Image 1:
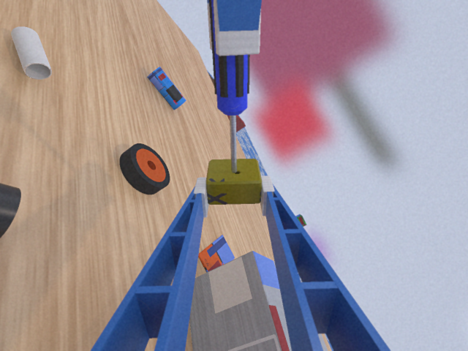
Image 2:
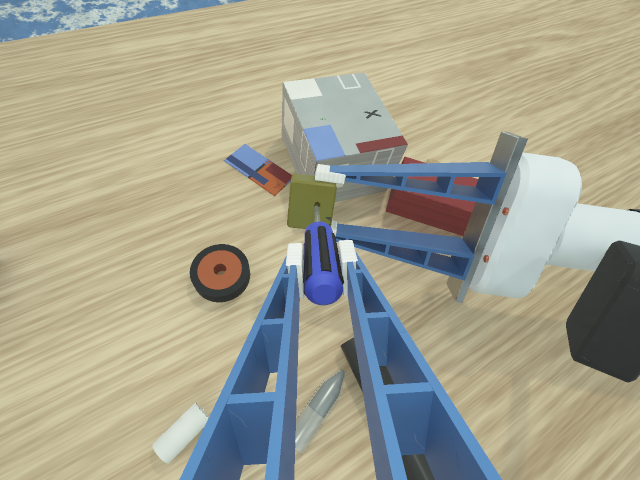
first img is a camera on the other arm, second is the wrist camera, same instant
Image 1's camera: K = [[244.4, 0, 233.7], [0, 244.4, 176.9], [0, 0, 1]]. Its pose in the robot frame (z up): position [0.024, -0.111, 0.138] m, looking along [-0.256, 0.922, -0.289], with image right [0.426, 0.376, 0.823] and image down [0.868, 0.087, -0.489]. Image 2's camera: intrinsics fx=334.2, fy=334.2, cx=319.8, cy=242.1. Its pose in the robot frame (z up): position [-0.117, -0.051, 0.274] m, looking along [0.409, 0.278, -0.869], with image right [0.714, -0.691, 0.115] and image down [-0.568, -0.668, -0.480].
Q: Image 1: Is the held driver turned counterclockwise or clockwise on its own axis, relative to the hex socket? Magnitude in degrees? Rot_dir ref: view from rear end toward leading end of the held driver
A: Can't tell exactly from this view: somewhere between 35 degrees clockwise and 9 degrees counterclockwise. I'd look again from closer, or from another side.
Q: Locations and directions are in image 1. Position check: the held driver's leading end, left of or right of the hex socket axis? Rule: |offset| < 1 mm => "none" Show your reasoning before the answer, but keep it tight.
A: Leading end at (234, 171), hex socket at (237, 172)
Gap along the axis ≈ 0.2 mm
Pushed straight in, it lands at (234, 171)
Its miss has a component of 3.0 px left
Scale that way ≈ 1.63 px/mm
Offset = 3.0 / 1.63 = 1.8 mm
Final answer: left
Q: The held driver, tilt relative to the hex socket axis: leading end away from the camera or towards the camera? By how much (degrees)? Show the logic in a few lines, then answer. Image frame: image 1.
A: If it were straight, the held driver would be seen about 59° from end-on
It's seen about 58° from end-on
Its rear end leans 59 - 58 = 1° towards the camera, so its leading end points away from the camera
Final answer: away, 1 degree
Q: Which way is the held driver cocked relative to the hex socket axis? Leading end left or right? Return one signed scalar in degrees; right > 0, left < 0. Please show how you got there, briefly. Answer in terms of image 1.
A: Leading end at (234, 171)
50 mm back along its center line: (231, 86)
If it were straight, that would be at (232, 86)
The difference has a component of 0.0 px left
At about 1.99 px/mm, that's 0.0 / 1.99 = 0.0 mm
Its rear end leans asin(0.0 / 50) = 0° that way
Final answer: 0
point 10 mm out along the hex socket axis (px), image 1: (236, 157)
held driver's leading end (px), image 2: (316, 207)
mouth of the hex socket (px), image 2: (317, 204)
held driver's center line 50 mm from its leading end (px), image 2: (319, 243)
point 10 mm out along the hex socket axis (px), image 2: (317, 210)
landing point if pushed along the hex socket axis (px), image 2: (316, 207)
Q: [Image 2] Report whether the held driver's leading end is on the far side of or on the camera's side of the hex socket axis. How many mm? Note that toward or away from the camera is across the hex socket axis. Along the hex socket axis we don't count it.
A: far side, 1.7 mm
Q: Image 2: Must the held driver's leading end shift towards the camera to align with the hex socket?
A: yes
